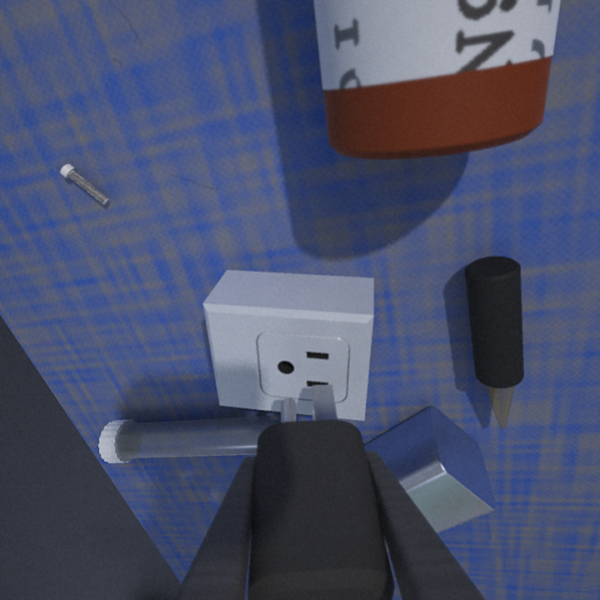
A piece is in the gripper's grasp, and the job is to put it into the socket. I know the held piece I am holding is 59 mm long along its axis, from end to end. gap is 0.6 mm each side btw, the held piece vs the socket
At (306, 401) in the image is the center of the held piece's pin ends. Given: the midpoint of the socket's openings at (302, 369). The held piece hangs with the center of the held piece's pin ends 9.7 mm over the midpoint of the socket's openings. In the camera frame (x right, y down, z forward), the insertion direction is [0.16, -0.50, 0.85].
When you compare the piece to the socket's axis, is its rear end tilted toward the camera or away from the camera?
Toward
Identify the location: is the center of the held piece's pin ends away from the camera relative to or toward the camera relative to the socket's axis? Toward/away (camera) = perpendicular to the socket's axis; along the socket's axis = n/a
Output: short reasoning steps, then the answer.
Tip at (306, 401), socket at (302, 369)
Gap along the axis ≈ 9.7 mm
Pushed straight in, it lands at (310, 381)
Its miss has a component of 10.3 px away from the camera
Scale that way ≈ 2.2 px/mm
Offset = 10.3 / 2.2 = 4.7 mm
Answer: Away
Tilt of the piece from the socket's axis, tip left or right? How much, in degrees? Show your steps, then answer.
Tip at (306, 401)
50 mm back along its center line: (318, 564)
If it were straight, that would be at (273, 562)
The difference has a component of 44.7 px right
At about 4.57 px/mm, that's 44.7 / 4.57 = 9.8 mm
Its rear end leans asin(9.8 / 50) = 11° that way, so its tip points left
Answer: Left, 11°
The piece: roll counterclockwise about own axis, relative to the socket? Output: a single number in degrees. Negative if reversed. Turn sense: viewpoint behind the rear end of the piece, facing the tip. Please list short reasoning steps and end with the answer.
Across its tip, its midline runs from (281, 402) to (331, 400)
Matched to the socket, that would run from (281, 402) to (331, 400)
So it's rolled about 0°
Answer: 0
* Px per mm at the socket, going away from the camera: 2.2
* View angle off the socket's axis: 41°
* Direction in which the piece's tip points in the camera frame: [-0.04, -0.50, 0.87]
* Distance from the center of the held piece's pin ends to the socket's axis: 5.9 mm
